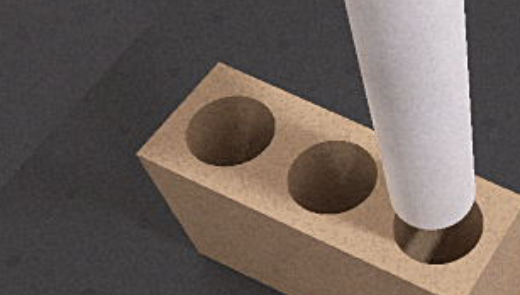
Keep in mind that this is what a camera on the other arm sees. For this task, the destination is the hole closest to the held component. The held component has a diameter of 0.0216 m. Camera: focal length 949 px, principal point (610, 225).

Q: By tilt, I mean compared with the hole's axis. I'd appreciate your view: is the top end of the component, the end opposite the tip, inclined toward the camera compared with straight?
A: Yes
